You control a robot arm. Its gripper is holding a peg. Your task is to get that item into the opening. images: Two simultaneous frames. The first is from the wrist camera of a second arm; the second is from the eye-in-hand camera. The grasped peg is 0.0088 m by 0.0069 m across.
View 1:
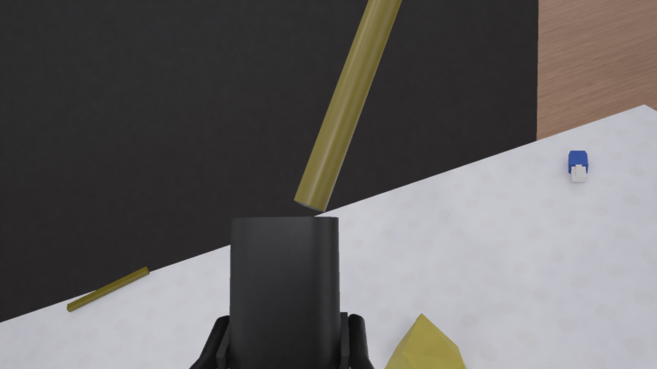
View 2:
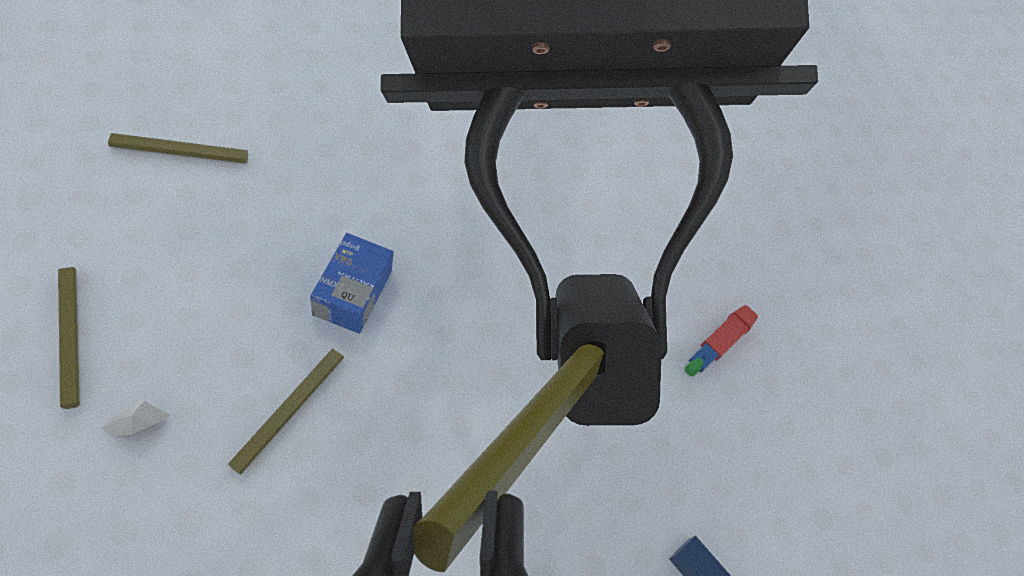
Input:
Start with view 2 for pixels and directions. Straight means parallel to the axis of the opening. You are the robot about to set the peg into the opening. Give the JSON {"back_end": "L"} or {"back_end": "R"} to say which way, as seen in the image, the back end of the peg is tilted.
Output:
{"back_end": "L"}
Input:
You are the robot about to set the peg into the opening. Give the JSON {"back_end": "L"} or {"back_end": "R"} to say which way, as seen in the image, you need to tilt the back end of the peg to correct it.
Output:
{"back_end": "R"}
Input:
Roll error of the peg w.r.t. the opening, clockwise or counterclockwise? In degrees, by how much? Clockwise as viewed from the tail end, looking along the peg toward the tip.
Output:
16° clockwise
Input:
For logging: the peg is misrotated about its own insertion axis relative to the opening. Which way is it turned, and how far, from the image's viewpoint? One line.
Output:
clockwise 16 degrees
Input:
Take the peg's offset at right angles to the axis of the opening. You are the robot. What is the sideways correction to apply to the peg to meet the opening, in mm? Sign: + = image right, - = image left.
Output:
+1.2 mm
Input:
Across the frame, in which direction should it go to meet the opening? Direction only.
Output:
right
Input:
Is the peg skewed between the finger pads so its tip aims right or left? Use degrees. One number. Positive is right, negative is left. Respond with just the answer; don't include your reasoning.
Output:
22
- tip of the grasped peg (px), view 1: x=307, y=206
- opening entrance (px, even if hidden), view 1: x=302, y=218
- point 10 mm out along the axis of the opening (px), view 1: x=302, y=178
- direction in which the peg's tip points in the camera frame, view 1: [-0.34, 0.93, -0.12]
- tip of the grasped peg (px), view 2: x=590, y=361
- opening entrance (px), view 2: x=594, y=358
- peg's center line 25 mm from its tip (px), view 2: x=558, y=399
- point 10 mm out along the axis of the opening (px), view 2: x=597, y=372
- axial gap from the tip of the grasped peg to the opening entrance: 3.0 mm
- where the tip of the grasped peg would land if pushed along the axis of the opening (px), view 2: x=589, y=356
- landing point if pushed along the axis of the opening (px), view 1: x=307, y=218
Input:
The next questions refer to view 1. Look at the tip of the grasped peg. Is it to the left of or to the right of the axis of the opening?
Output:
right
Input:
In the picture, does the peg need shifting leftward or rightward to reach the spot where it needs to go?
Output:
It needs shifting leftward.
